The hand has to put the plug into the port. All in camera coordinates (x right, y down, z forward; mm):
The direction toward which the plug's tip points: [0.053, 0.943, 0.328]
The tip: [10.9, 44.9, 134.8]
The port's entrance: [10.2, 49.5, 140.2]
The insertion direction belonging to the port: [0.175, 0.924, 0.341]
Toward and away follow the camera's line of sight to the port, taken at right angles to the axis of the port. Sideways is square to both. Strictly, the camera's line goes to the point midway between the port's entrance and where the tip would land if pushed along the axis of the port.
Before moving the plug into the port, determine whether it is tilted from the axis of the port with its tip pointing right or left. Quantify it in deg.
Left, 7°
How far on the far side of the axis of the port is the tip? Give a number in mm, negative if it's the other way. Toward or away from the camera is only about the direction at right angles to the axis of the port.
-4
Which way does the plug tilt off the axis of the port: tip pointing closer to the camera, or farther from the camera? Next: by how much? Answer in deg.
Closer, 1°
